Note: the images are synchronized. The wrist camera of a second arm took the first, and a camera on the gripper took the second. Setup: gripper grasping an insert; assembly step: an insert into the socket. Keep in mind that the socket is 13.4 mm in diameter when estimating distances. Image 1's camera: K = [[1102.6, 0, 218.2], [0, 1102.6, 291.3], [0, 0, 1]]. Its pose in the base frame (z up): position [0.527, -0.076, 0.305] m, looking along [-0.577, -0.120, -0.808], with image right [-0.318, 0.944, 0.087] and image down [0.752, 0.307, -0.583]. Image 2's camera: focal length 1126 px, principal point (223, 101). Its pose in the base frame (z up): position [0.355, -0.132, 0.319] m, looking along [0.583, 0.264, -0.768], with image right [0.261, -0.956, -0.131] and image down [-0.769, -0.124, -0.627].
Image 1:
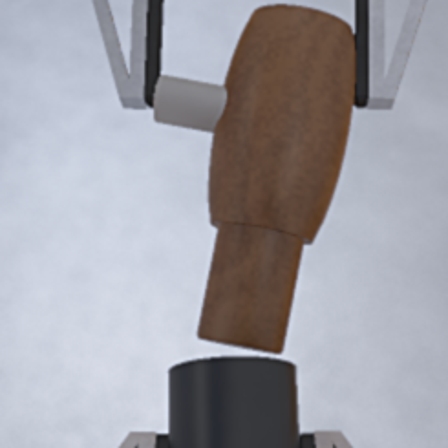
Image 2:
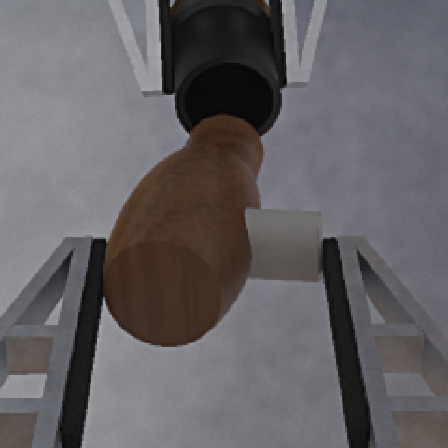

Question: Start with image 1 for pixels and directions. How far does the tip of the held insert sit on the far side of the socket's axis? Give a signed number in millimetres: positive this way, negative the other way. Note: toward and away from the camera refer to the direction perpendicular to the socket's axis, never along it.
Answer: 6
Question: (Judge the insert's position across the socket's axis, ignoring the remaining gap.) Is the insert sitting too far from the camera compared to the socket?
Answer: Yes
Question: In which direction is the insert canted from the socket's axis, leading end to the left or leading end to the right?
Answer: left
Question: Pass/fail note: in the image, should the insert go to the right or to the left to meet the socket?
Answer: To the left
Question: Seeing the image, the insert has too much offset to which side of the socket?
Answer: The right
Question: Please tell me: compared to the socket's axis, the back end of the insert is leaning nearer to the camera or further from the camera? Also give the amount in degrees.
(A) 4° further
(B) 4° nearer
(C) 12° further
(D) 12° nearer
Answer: D
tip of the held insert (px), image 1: (239, 346)
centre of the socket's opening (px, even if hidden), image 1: (232, 370)
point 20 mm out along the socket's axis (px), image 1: (227, 220)
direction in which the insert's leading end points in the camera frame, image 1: [-0.19, 0.98, -0.07]
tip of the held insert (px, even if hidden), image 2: (225, 150)
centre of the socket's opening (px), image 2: (228, 103)
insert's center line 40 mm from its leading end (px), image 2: (169, 276)
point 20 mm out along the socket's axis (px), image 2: (239, 178)
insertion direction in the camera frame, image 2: [-0.07, -0.51, 0.86]
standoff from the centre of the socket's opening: 4 mm
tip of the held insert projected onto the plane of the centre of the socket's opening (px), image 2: (223, 134)
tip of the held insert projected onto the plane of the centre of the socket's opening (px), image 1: (240, 379)
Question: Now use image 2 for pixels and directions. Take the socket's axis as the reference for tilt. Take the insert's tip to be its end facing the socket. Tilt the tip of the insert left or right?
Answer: Left
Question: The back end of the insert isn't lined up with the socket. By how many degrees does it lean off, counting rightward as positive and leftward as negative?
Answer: -12°
